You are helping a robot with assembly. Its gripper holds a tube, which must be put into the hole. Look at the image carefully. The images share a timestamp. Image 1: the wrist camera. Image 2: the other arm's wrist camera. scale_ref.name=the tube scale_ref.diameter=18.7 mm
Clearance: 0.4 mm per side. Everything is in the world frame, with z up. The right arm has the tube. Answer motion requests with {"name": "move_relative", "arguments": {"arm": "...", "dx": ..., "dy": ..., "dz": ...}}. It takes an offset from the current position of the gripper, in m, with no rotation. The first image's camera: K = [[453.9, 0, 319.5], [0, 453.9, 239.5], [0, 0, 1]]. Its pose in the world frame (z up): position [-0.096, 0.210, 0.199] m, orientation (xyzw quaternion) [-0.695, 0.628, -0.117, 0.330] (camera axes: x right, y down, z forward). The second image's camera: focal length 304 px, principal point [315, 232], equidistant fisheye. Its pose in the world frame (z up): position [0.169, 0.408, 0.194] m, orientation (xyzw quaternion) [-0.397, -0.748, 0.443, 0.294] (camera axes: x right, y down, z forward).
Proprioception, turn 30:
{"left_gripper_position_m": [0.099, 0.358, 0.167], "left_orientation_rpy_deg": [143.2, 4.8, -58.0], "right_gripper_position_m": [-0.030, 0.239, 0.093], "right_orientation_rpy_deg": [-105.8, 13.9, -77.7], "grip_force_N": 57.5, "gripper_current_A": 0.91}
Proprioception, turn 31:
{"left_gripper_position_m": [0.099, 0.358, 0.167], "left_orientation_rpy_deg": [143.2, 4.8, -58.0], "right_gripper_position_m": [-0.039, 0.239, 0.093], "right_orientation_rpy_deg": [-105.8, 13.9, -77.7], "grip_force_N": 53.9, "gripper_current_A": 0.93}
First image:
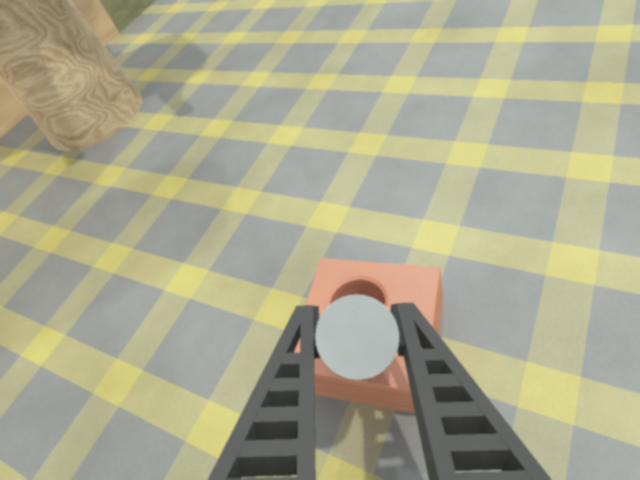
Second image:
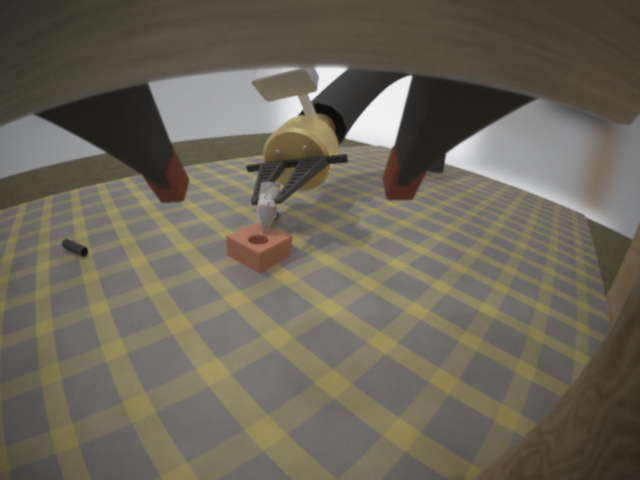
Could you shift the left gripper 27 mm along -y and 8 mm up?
{"name": "move_relative", "arguments": {"arm": "left", "dx": 0.000, "dy": -0.027, "dz": 0.008}}
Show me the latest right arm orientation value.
[-105.8, 13.9, -77.7]
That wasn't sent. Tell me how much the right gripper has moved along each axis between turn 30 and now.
[-0.009, 0.000, 0.000]
